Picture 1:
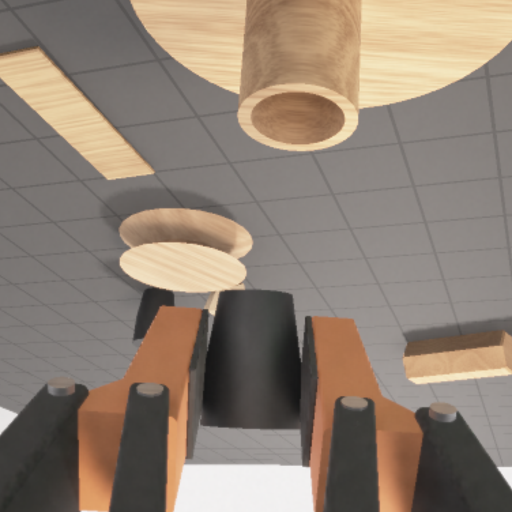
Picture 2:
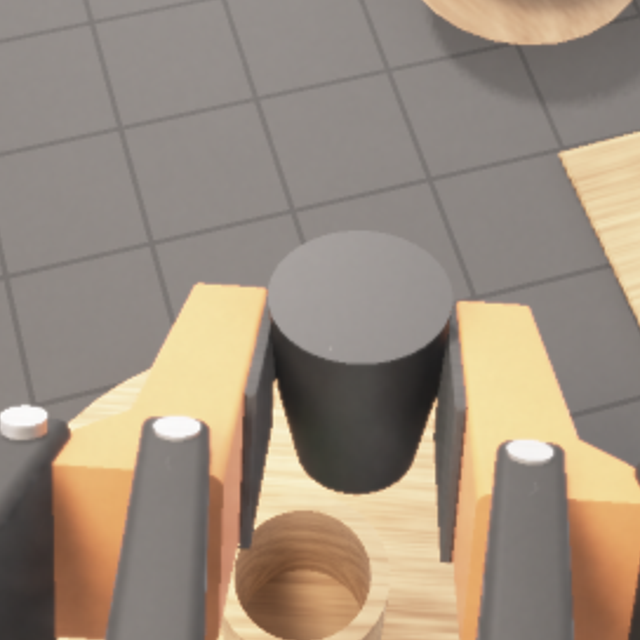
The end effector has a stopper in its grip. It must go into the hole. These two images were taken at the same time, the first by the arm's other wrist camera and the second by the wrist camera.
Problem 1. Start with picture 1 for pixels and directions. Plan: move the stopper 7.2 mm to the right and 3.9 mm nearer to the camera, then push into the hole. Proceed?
No. Swing the stopper's rear end 14.2° nearer to the camera, pivoting on its leading end. Then make that move, and slide it straight in.
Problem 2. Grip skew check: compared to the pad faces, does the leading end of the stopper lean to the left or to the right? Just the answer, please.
Left
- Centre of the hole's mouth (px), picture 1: x=297, y=119
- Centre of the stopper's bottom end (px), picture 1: x=256, y=294
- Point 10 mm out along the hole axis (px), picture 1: x=295, y=156
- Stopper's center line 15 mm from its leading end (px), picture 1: x=253, y=360
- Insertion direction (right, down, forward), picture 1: [0.06, -0.95, 0.30]
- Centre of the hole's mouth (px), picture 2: x=302, y=574
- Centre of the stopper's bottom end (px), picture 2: x=356, y=446
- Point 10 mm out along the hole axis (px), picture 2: x=302, y=553
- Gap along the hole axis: 43.2 mm
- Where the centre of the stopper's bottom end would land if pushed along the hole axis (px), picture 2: x=347, y=554
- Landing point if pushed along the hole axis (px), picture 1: x=267, y=126
